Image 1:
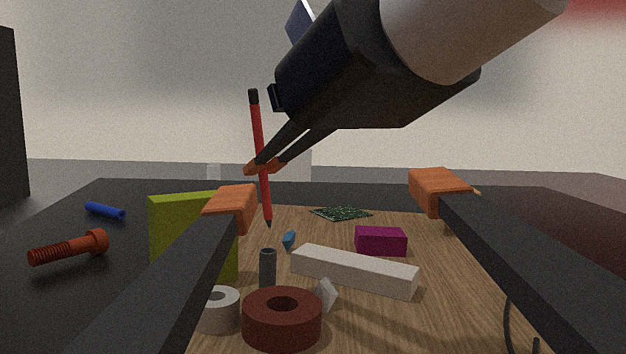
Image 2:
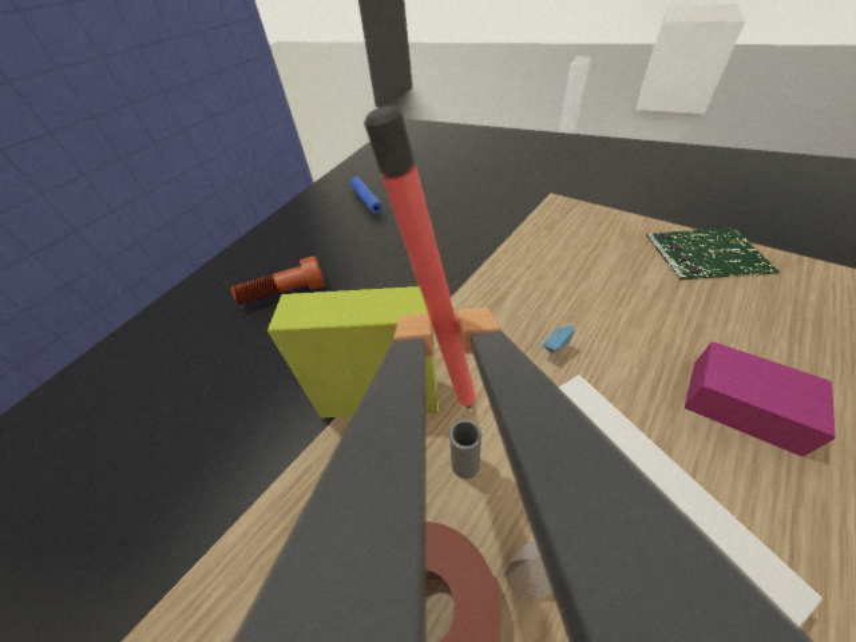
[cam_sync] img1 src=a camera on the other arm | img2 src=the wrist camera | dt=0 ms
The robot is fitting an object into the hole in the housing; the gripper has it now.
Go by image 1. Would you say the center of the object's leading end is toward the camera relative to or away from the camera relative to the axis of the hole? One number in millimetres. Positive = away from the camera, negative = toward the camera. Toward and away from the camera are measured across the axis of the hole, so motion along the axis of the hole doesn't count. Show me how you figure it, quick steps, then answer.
Image 1: lower end at [269, 229], hole at [268, 250]
Image 2: lower end at [470, 410], hole at [465, 433]
Let g be the gap along the axis, d the offset away from image 1's camera, and s the offset to the right in image 1
s ≈ 0.8 mm
In image 1 it looks 16.9 mm out along the axis: 0.93 g + 0.37 d = 16.9
In image 2 it looks 9.3 mm out along the axis: 0.43 g + 0.82 d - 0.37 s = 9.3
Solving: g = 17.1 mm, d = 2.7 mm
=> +2.7
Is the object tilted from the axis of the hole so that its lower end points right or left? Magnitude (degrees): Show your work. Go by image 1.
Lower end at [269, 229]
50 mm back along its center line: [262, 171]
If it were straight, that would be at [271, 169]
The difference has a component of 8.9 px left
At about 1.28 px/mm, that's 8.9 / 1.28 = 7.0 mm
Its tail end leans asin(7.0 / 50) = 8° that way, so its lower end points right
=> Right, 8 degrees
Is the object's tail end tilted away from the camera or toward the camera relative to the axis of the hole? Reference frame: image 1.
Toward
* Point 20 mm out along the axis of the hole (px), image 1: [268, 227]
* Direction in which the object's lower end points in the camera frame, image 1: [0.08, 0.95, 0.30]
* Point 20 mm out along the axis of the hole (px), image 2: [465, 411]
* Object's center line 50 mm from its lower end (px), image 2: [446, 331]
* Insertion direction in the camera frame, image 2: [0.08, 0.68, 0.73]
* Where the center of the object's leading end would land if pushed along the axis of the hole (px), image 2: [470, 428]
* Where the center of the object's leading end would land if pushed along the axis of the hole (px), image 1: [269, 249]
